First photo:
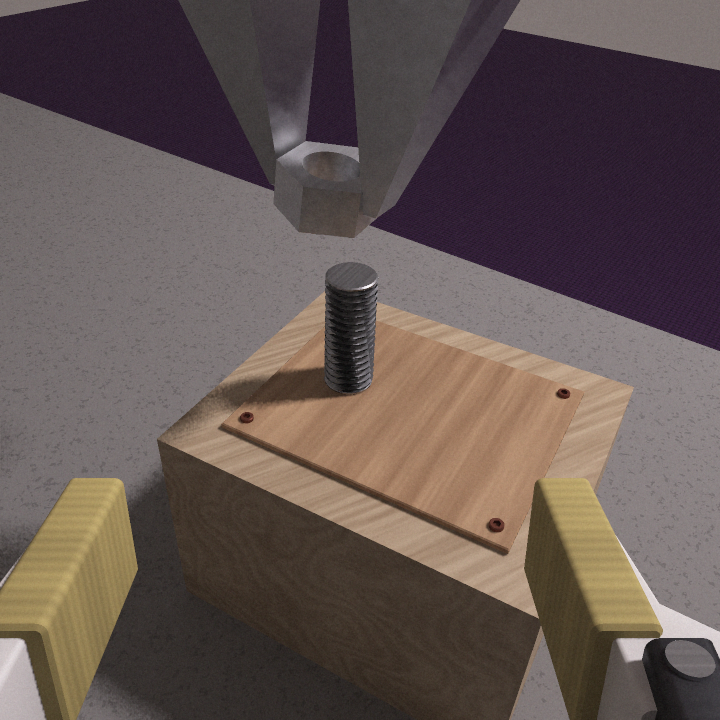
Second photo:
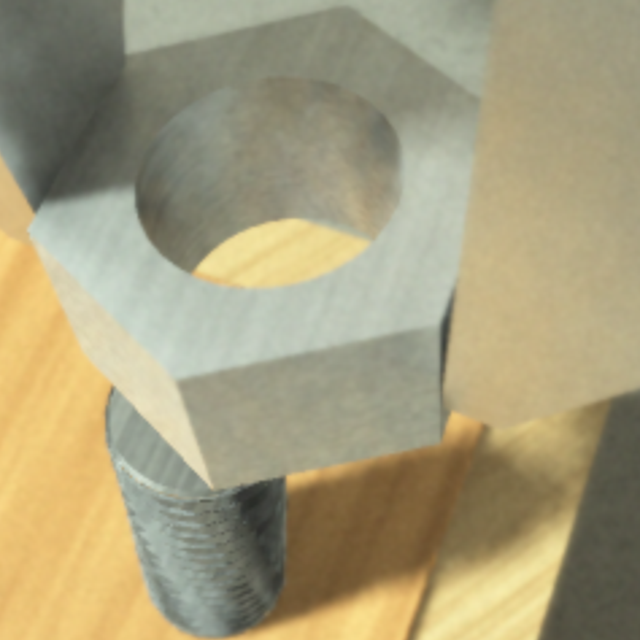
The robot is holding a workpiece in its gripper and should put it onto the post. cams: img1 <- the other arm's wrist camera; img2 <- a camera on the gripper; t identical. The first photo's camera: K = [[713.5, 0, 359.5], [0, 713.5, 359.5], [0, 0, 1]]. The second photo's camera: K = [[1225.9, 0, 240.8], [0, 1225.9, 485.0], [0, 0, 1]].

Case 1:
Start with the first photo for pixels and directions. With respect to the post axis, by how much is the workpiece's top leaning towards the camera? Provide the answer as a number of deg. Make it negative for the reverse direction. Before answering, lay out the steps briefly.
Lower end at [326, 210]
10 mm back along its center line: [330, 178]
If it were straight, that would be at [326, 176]
The difference has a component of 1.1 px closer to the camera
At about 1.54 px/mm, that's 1.1 / 1.54 = 0.7 mm
Its top leans asin(0.7 / 10) = 4° that way, so its lower end points farther from the camera
Final answer: +4

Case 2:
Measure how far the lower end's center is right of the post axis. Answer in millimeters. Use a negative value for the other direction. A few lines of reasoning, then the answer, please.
Lower end at [326, 210], post at [351, 274]
Gap along the axis ≈ 18.5 mm
Pushed straight on, it lands at [326, 268]
Its miss has a component of 25.6 px left
Scale that way ≈ 3.42 px/mm
Offset = 25.6 / 3.42 = 7.5 mm
Final answer: -7.5

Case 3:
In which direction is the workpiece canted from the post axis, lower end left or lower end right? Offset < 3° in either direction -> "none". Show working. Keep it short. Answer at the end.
Lower end at [326, 210]
10 mm back along its center line: [330, 178]
If it were straight, that would be at [326, 176]
The difference has a component of 4.1 px right
At about 3.72 px/mm, that's 4.1 / 3.72 = 1.1 mm
Its top leans asin(1.1 / 10) = 6° that way, so its lower end points left
Final answer: left

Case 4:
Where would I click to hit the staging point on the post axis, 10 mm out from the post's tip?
[352, 244]

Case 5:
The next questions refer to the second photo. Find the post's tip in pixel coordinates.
[195, 411]

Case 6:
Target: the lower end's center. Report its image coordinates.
[292, 310]

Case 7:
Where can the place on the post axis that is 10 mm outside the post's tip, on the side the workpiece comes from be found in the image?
[187, 350]

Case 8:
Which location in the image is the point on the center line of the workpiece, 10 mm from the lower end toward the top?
[275, 216]

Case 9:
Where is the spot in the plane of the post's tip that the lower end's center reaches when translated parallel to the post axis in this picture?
[288, 432]

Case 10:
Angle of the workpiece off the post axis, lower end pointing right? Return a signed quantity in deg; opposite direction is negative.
+7

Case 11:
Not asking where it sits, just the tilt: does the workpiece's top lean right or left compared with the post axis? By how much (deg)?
7° left
